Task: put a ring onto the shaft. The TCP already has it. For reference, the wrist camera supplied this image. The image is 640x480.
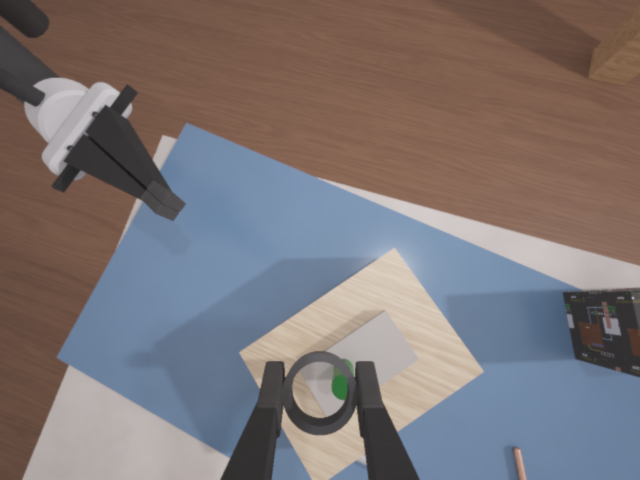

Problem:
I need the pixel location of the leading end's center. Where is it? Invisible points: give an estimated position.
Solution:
(320, 387)

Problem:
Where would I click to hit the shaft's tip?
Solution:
(343, 387)

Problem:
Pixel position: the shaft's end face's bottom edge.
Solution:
(343, 399)

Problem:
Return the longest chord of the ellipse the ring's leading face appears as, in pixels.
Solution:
75 px

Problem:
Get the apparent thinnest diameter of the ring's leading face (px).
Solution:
69 px

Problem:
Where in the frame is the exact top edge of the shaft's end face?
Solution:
(343, 376)

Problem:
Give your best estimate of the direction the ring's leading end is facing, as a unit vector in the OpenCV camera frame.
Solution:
[0.00, 0.24, 0.97]

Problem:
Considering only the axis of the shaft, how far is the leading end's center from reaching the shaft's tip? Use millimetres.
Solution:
82.7 mm

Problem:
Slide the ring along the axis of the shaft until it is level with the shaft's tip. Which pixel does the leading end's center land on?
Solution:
(329, 350)

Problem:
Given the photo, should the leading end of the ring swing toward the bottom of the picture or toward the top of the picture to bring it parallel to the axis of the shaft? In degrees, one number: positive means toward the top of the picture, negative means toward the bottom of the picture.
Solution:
4

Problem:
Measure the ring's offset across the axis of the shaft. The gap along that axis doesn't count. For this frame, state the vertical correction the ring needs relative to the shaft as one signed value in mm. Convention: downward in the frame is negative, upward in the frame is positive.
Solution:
-22.8 mm

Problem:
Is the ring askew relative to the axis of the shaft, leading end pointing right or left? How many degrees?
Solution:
Left, 4°

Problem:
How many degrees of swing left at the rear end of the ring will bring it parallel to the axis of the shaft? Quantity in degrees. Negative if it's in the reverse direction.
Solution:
4
